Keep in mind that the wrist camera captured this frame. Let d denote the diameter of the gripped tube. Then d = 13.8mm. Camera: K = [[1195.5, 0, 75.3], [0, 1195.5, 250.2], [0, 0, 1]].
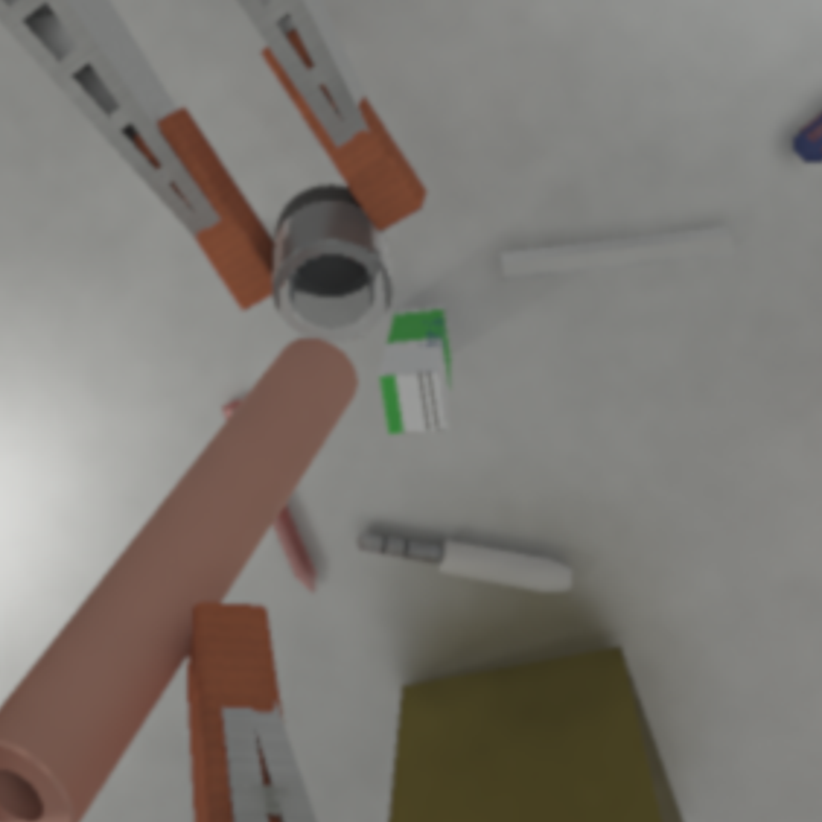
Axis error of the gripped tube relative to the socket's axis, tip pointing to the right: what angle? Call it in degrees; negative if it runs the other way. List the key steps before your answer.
Tip at (316,375)
50 mm back along its center line: (187,555)
If it were straight, that would be at (318,585)
The difference has a component of 131.6 px to the left
At about 7.87 px/mm, that's 131.6 / 7.87 = 16.7 mm
Its rear end leans asin(16.7 / 50) = 20° that way, so its tip points to the right
Final answer: 20
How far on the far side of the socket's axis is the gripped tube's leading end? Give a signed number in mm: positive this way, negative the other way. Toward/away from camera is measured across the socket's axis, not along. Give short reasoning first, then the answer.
Tip at (316,375), socket at (331,293)
Gap along the axis ≈ 10.9 mm
Pushed straight in, it lands at (316,341)
Its miss has a component of 47.8 px further from the camera
Scale that way ≈ 5.17 px/mm
Offset = 47.8 / 5.17 = 9.2 mm
Final answer: 9.2
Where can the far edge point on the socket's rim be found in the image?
(332,330)
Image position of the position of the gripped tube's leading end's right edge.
(357,382)
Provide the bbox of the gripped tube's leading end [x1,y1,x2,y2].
[276, 337, 357, 412]
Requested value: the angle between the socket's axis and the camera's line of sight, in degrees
28°
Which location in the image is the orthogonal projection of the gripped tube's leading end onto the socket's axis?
(332,325)
